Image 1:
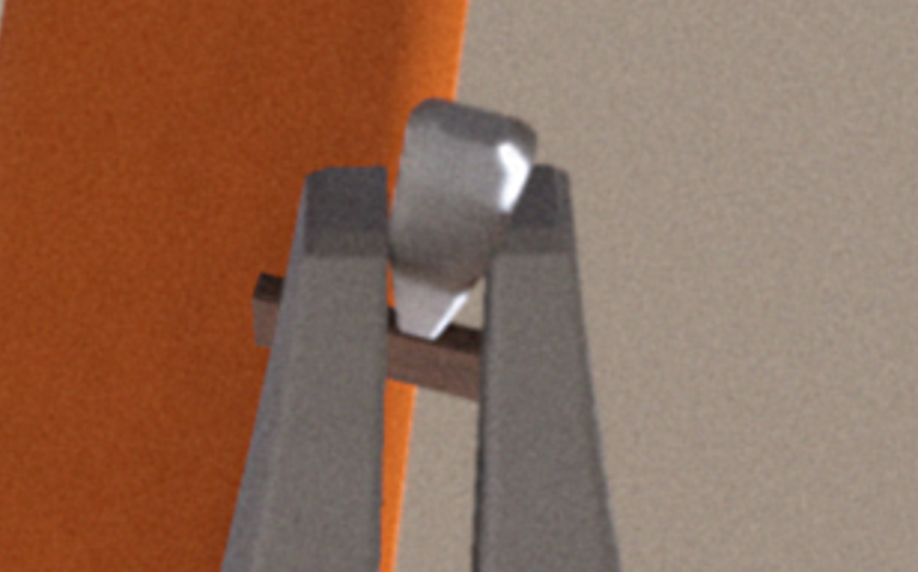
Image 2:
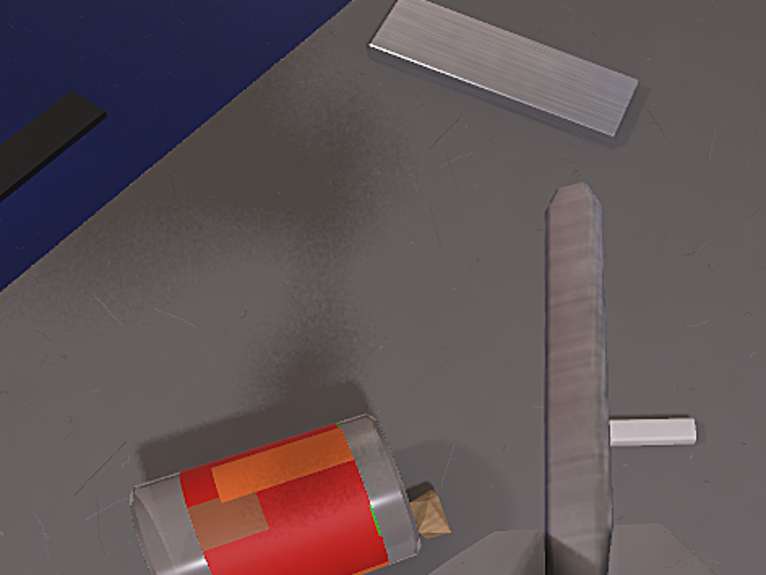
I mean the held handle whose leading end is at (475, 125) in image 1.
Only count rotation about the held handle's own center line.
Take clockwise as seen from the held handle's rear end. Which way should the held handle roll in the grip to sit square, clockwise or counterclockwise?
clockwise

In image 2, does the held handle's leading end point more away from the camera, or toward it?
away

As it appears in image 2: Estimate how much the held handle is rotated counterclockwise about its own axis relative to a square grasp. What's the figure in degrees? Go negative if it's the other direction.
+16

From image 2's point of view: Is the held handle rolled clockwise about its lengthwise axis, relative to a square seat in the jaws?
no

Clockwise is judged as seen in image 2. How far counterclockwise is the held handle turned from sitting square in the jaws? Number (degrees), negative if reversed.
+16
